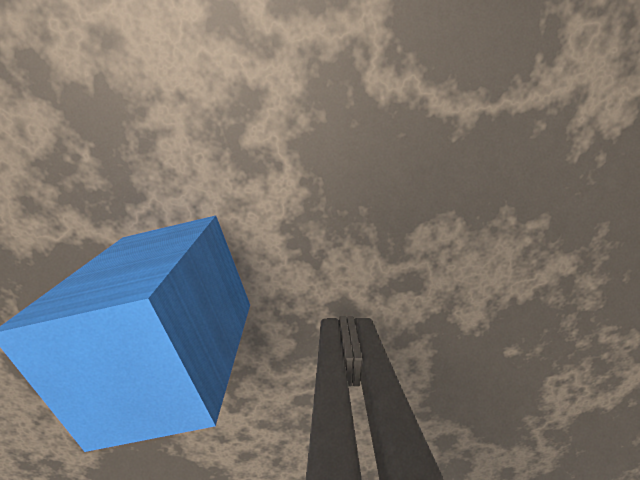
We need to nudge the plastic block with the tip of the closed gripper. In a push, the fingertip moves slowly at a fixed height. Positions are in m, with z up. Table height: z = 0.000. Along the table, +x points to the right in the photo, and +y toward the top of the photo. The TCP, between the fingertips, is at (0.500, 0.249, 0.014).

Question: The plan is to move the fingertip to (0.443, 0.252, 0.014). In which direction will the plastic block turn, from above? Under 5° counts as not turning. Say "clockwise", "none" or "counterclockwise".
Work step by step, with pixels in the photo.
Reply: The push goes from (345, 328) to (186, 323).
In the photo, it goes mostly left.
The center of mass is at (160, 314). Projected to the push's height, it's at (176, 292).
The push's line passes below the center of mass.
Pushing left, below the center of mass, turns it clockwise.
Answer: clockwise
